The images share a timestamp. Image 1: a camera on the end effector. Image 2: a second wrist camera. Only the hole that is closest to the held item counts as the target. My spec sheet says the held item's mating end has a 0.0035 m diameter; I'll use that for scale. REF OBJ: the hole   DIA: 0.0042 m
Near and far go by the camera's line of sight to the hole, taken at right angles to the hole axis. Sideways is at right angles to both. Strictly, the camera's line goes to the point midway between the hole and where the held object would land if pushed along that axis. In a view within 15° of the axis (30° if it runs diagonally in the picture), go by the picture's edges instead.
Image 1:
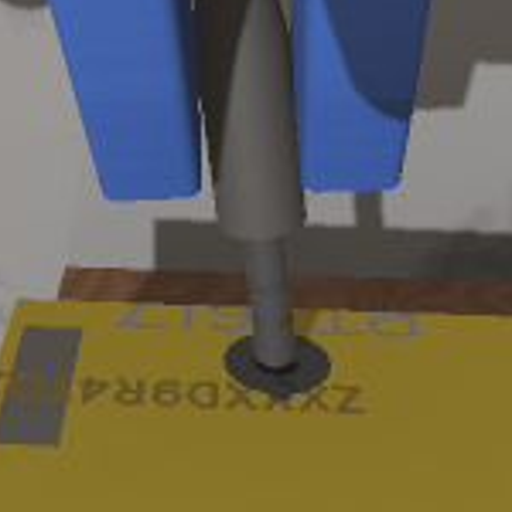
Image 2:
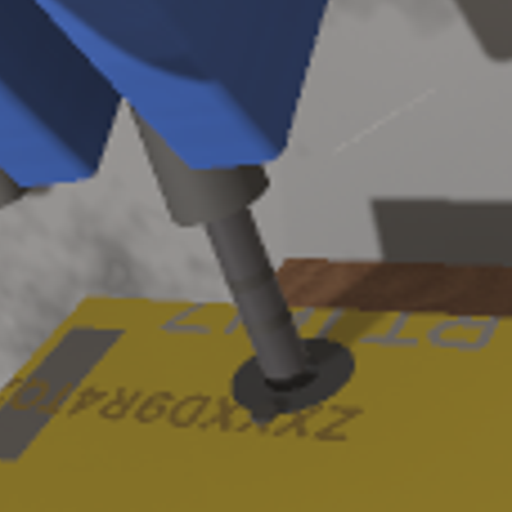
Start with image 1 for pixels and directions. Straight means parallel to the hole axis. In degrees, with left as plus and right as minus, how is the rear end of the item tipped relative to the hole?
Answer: +9°
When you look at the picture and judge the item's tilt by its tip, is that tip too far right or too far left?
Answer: The tip is too far right.
